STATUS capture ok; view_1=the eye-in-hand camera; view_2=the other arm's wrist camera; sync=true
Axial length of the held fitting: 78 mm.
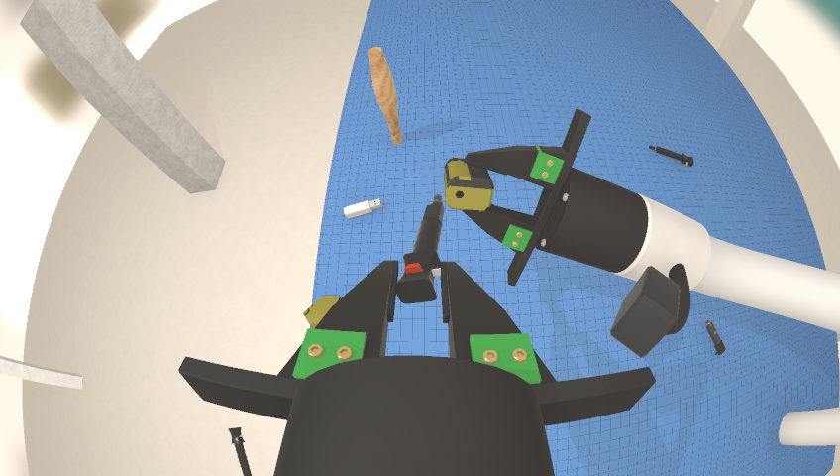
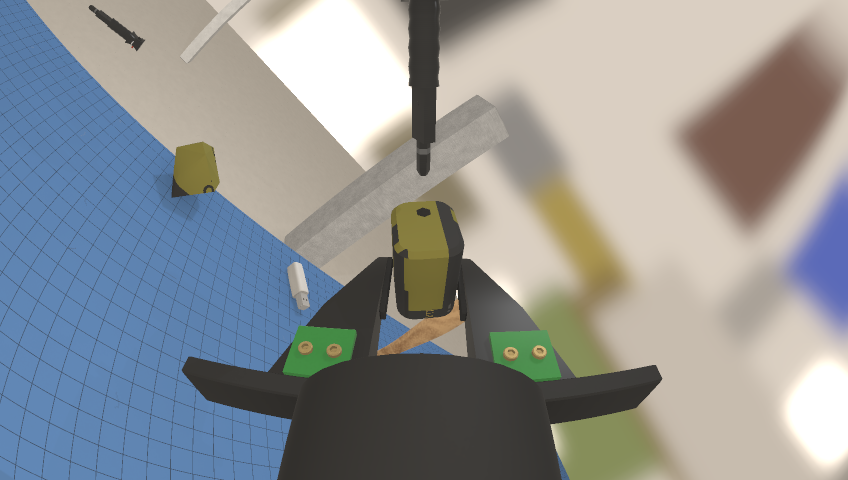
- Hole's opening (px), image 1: (459, 194)
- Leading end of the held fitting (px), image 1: (438, 196)
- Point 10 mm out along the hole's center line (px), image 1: (461, 202)
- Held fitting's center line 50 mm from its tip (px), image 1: (425, 247)
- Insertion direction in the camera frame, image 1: [0.04, -0.55, 0.83]
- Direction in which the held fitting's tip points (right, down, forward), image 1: [0.15, -0.55, 0.82]
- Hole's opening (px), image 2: (423, 212)
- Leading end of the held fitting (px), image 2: (423, 174)
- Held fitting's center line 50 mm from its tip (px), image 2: (424, 31)
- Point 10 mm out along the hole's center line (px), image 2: (424, 187)
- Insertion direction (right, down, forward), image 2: [-0.03, 0.73, 0.68]
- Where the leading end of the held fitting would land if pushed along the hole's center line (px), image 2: (422, 190)
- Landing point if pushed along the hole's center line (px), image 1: (438, 190)
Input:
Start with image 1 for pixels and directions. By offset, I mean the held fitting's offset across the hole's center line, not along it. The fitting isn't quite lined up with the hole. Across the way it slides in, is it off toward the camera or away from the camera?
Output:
toward
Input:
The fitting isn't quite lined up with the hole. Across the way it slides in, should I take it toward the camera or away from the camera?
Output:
away
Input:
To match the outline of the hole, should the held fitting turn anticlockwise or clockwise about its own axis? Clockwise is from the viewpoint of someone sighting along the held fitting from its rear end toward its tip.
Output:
Clockwise
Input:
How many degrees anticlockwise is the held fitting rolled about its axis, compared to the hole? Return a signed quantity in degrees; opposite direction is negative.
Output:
21.2
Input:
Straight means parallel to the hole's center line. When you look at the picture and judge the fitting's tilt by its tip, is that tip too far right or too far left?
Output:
The tip is too far right.
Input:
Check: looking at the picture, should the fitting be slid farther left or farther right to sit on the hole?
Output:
Farther right
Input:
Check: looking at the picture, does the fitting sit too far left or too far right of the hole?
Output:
Too far left
